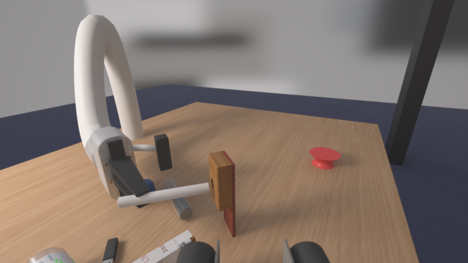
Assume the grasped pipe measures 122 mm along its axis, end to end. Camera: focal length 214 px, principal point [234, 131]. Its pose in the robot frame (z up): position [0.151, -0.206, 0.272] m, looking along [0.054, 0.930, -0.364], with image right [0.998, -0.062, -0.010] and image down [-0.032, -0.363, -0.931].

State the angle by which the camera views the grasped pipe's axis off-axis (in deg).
85.2°
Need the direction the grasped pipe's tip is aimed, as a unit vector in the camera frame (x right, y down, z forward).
[0.97, -0.11, 0.23]
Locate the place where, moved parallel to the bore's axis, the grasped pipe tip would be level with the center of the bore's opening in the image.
[212, 186]
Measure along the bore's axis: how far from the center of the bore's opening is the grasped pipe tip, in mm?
6 mm
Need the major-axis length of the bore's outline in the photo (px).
10 px
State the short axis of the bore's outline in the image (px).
2 px
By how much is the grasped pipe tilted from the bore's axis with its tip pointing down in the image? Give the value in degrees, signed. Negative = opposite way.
3.4
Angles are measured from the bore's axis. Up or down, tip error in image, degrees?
Down 3.4°
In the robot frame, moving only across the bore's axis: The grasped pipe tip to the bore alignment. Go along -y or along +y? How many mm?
Can't tell exactly from this view: somewhere between 5 mm -y and 6 mm +y. I'd look again from closer, or from another side.
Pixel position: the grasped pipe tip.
[208, 187]
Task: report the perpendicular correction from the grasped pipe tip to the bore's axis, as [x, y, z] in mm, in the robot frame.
[0.2, -0.7, 6.4]
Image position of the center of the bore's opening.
[212, 183]
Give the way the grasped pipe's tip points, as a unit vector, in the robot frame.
[0.98, 0.19, 0.01]
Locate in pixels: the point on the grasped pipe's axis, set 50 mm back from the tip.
[173, 193]
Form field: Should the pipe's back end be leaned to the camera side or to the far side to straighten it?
The back end should be leaned 5.4° to the camera side.
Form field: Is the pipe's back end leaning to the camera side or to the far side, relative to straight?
The back end leans 5.4° to the far side.
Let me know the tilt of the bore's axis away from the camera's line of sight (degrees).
78.7°
